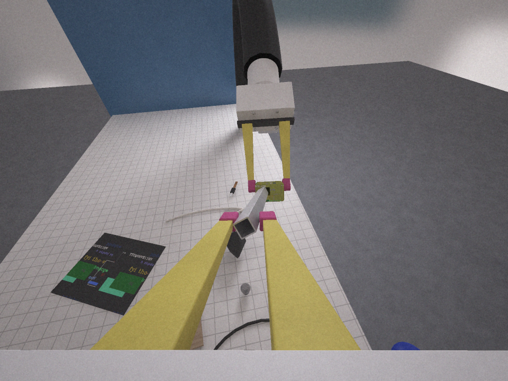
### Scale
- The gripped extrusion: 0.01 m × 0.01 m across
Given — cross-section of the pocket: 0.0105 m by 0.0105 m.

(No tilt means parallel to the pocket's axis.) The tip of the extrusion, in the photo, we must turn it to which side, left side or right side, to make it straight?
left
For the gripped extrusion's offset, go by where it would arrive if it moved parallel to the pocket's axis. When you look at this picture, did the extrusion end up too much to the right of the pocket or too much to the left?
left
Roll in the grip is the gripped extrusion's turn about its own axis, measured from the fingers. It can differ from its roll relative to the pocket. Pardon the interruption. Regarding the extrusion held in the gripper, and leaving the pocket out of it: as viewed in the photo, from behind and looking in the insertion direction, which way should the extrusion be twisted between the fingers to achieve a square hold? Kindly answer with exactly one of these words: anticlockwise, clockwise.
clockwise
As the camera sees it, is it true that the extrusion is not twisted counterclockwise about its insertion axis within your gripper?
No
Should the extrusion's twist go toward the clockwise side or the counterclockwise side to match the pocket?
clockwise
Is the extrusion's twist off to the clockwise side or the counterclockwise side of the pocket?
counterclockwise
